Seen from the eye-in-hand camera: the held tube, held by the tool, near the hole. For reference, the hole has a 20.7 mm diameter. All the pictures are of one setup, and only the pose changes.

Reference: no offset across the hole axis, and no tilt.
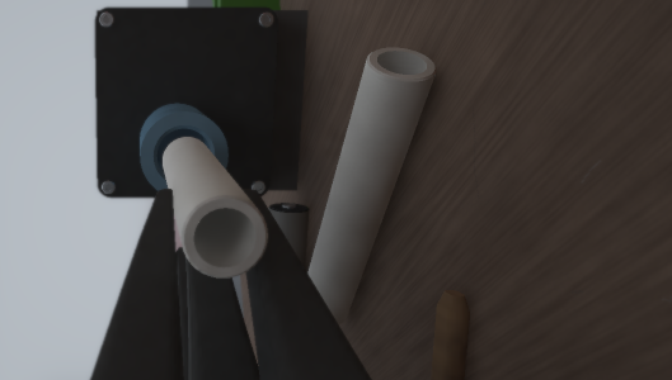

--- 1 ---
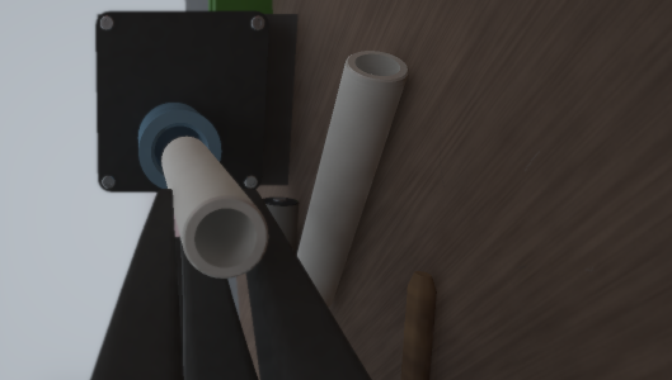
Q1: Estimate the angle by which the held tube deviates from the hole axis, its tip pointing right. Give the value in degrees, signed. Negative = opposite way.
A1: 0

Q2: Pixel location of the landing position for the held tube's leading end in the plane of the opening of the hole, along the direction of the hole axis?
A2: (180, 150)

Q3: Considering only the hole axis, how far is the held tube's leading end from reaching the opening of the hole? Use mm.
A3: Hard to tell from nearly end-on: about 17 to 44 mm. A side view would help.

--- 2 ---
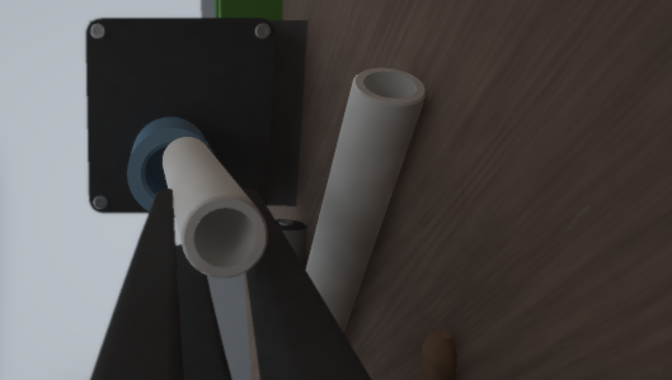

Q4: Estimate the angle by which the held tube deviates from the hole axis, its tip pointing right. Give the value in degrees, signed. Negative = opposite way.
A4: -2

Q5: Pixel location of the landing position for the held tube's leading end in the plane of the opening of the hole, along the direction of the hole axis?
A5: (186, 159)

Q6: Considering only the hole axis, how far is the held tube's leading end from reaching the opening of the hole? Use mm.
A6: Hard to tell from nearly end-on: about 0 to 17 mm. A side view would help.
